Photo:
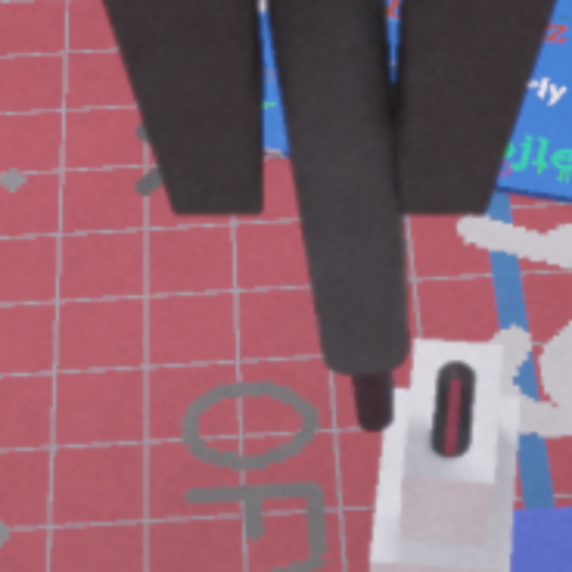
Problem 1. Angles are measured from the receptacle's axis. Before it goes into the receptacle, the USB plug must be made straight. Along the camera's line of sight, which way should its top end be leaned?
Toward the camera
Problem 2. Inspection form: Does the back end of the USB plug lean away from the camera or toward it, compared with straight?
The back end leans 4° away from the camera.
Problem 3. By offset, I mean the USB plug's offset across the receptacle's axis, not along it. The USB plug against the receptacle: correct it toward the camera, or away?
away
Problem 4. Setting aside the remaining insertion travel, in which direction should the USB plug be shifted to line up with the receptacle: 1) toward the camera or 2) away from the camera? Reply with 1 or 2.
2
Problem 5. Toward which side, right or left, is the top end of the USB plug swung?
left
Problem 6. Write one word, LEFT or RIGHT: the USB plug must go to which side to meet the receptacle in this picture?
RIGHT
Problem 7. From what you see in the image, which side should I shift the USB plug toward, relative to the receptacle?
The right
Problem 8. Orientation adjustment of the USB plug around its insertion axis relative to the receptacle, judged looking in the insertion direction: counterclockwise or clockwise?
clockwise
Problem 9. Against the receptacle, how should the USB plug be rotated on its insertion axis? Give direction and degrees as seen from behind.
Clockwise 6°
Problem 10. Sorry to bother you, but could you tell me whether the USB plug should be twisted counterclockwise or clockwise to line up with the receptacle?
Clockwise
